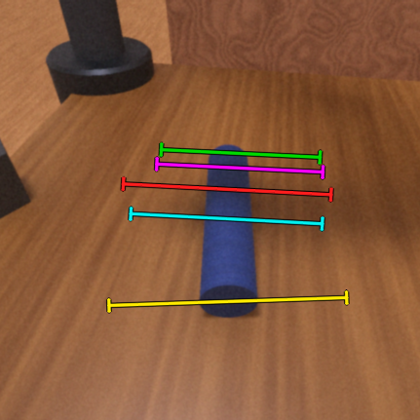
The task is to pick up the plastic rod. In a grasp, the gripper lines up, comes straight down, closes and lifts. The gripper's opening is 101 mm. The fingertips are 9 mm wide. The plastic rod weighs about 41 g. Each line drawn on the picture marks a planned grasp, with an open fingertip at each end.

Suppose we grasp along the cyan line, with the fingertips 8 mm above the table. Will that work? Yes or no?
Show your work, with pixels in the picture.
Open fingertips: (130, 213) and (322, 223)
Way in: clear.
The fingers overlap it by 17 mm from their tips.
Width at the pads: 24 mm
Once gripped, the pads press on it head-on.
Weight: about 41 g
Center of mass: (228, 218), 5 mm horizontally from the middle of where it's gripped
The pads can hold that.
Answer: Yes
